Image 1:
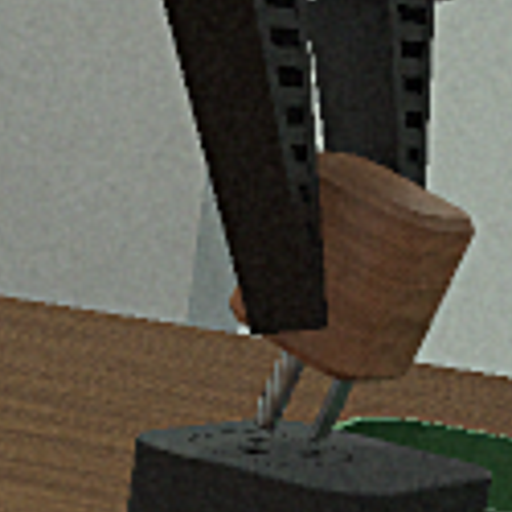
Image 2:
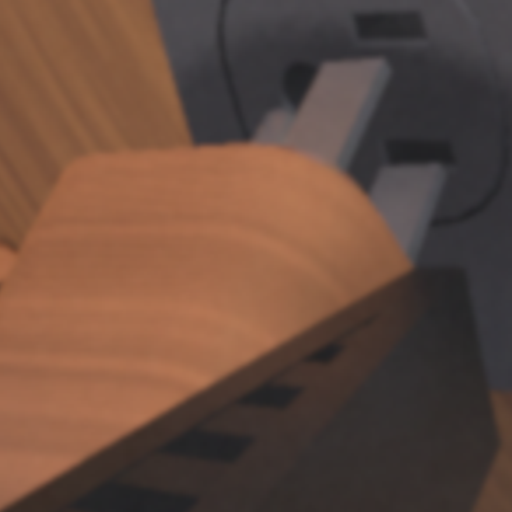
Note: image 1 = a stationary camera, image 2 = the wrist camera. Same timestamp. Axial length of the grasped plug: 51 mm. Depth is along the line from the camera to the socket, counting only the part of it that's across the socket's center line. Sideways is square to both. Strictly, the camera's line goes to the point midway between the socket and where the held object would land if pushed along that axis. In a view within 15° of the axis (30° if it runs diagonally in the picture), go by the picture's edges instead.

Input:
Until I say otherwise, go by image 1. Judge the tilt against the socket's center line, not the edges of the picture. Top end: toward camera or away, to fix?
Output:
away

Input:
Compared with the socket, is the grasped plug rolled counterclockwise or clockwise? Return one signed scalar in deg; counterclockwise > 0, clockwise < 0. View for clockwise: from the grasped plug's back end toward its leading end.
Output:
+3

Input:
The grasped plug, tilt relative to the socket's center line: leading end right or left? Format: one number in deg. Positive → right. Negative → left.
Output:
-16
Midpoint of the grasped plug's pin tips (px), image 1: (278, 424)
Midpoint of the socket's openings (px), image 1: (271, 448)
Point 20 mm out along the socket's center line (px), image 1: (285, 347)
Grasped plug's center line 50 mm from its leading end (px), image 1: (386, 190)
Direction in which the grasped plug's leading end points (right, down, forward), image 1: [-0.38, 0.88, 0.30]
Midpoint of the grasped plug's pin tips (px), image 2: (340, 121)
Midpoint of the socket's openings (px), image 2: (355, 93)
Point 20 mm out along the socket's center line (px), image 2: (243, 203)
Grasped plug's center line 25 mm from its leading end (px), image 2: (240, 350)
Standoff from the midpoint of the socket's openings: 4.7 mm
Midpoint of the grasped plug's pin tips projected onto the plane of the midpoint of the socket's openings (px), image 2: (364, 97)
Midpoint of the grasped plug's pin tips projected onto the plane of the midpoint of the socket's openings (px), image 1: (275, 448)
